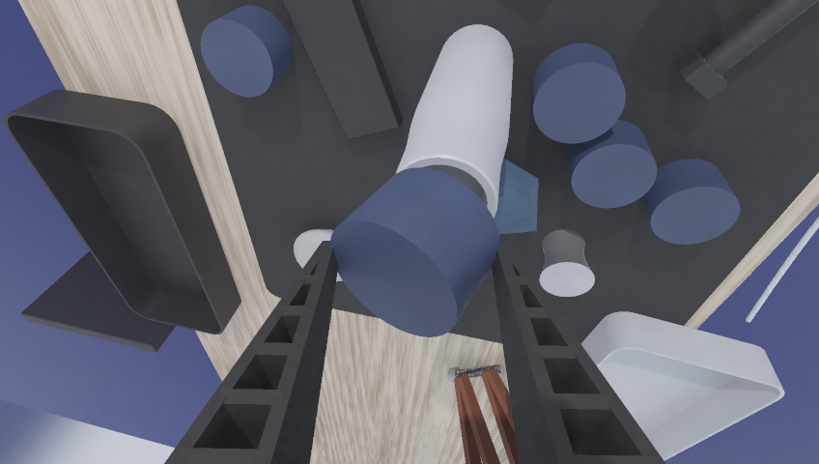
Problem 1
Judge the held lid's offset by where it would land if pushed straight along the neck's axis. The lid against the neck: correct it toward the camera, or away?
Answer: toward the camera

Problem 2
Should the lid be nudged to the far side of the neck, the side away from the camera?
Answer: No

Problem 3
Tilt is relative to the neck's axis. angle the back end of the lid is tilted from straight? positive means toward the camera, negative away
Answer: -4°

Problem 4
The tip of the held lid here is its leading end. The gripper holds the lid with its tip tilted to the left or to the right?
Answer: The tip is tilted to the right.

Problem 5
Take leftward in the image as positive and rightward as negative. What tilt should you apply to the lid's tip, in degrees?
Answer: 20°
